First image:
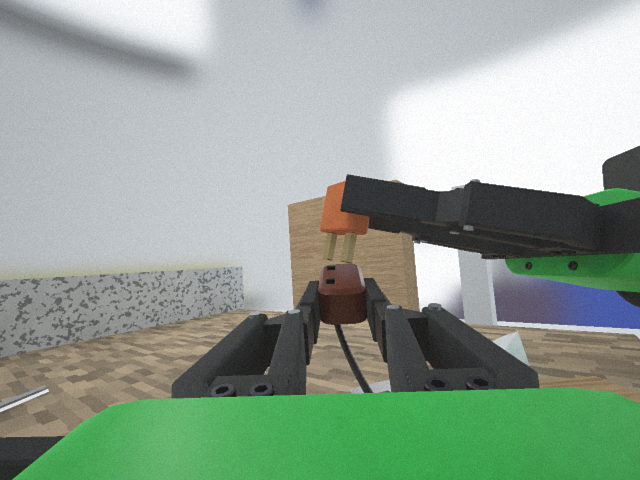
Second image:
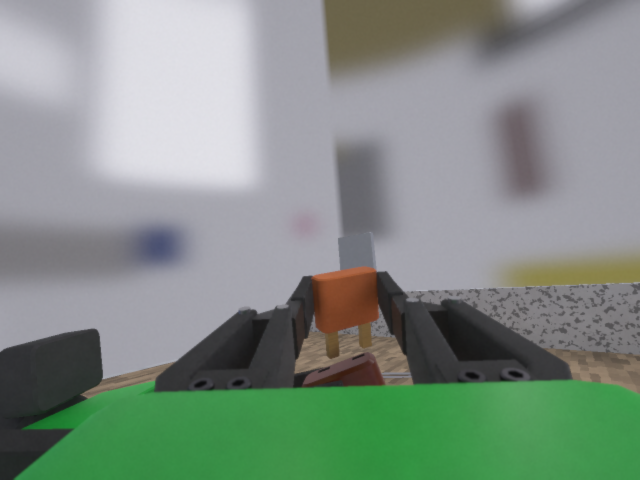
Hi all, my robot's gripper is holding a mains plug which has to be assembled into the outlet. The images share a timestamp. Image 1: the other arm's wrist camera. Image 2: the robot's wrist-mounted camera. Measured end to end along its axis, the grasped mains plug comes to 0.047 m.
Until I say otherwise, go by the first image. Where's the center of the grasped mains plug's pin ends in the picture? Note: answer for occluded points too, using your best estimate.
(336, 261)

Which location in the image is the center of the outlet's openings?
(330, 274)

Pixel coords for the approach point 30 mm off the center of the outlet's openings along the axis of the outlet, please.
(327, 222)

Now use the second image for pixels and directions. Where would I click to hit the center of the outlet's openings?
(341, 363)

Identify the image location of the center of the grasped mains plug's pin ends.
(349, 351)

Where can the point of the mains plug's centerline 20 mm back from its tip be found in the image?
(347, 318)

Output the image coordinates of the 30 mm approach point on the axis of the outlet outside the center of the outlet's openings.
(322, 314)

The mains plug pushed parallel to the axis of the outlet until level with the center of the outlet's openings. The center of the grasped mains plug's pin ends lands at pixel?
(353, 360)

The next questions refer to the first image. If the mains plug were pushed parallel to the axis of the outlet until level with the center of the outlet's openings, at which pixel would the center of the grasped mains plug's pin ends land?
(336, 269)

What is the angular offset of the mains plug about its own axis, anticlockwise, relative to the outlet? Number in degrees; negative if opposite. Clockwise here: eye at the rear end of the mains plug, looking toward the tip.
+29

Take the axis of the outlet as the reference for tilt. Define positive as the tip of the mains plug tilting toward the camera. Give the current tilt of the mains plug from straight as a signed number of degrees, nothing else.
19

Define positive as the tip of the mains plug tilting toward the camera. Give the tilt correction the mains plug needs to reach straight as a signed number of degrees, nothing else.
-19

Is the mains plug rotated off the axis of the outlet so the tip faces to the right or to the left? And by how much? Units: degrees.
14° left

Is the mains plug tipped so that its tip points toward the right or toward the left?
Its tip points toward the left.

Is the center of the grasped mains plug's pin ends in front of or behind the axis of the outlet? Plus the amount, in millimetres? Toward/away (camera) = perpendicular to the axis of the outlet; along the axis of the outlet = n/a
8 mm behind

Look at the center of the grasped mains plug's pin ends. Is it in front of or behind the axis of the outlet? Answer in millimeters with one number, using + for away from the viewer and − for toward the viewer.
+8

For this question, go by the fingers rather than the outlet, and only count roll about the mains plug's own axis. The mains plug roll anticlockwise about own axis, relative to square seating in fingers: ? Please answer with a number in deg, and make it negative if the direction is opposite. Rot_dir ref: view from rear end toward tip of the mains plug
+29
